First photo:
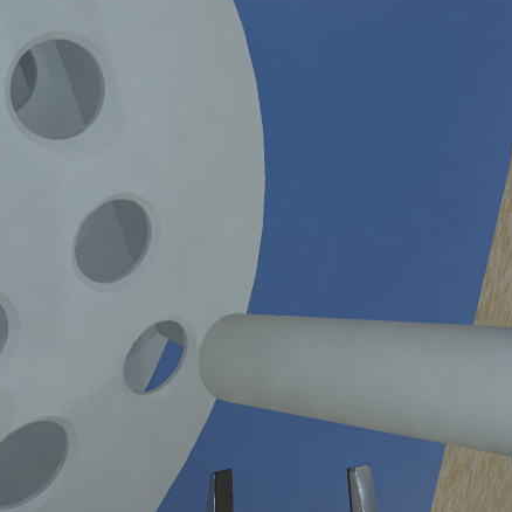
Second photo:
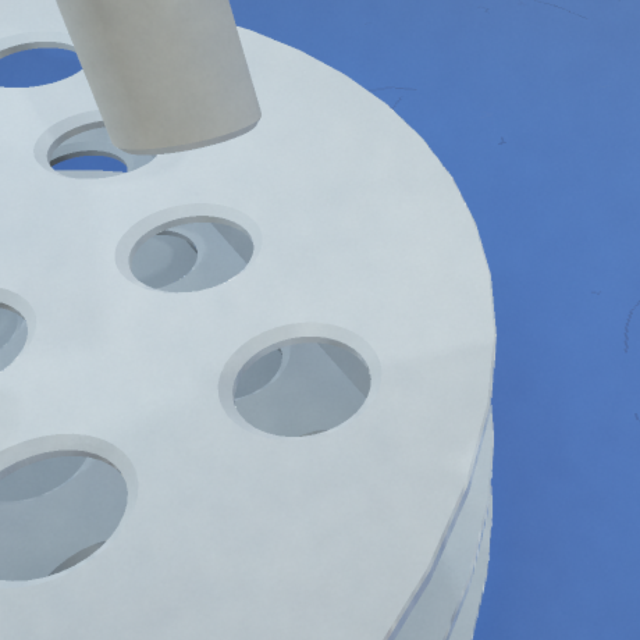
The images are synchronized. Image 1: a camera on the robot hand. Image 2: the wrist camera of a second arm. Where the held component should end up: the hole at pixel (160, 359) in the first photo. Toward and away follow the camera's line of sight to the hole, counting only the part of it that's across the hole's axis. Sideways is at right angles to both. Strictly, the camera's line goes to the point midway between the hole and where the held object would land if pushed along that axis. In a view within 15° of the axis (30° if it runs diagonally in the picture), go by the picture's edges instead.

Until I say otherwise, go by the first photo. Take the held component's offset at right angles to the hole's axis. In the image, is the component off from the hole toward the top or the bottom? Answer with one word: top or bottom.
top
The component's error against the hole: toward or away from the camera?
Toward
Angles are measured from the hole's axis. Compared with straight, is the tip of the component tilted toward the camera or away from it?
The tip is tilted 16° away from the camera.
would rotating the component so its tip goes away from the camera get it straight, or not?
no
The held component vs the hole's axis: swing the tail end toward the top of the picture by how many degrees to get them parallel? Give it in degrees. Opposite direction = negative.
-12
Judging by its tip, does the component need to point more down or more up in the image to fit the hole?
up
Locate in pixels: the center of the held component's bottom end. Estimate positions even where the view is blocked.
[231, 356]
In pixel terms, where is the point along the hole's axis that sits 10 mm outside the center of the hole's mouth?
[185, 374]
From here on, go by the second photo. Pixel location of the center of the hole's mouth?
[301, 377]
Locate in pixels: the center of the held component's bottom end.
[191, 135]
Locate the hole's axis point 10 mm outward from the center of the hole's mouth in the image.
[289, 331]
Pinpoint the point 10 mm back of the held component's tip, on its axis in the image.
[163, 55]
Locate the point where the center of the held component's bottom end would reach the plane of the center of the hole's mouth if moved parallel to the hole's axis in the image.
[243, 312]
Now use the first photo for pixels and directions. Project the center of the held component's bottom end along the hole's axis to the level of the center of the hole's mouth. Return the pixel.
[141, 308]
